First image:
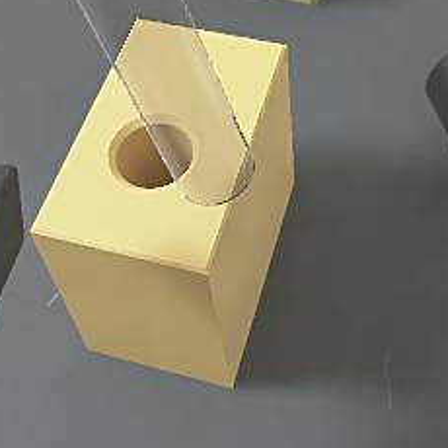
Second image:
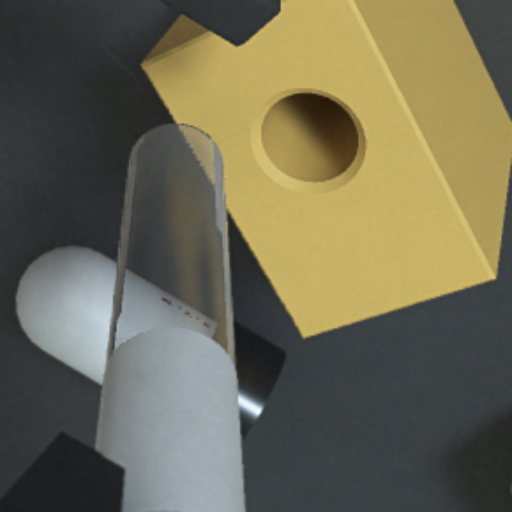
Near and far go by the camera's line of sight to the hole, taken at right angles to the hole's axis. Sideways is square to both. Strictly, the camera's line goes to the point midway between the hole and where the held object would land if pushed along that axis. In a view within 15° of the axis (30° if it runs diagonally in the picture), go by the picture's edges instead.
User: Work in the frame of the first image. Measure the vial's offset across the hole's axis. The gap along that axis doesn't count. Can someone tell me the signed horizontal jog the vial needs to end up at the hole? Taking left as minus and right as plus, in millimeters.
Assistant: -9 mm
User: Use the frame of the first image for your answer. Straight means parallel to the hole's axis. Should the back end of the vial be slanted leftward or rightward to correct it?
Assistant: It should be slanted rightward.
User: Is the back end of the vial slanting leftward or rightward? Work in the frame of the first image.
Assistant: It slants leftward.
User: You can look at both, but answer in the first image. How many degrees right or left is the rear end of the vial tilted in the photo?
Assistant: 11° left.
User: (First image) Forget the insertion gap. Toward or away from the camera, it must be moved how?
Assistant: Away from the camera
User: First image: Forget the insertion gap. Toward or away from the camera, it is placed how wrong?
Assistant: Too much toward the camera
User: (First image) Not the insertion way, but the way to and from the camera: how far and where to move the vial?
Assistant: 12 mm farther from the camera
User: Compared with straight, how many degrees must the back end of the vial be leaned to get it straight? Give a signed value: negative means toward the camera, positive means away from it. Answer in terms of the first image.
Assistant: -13°
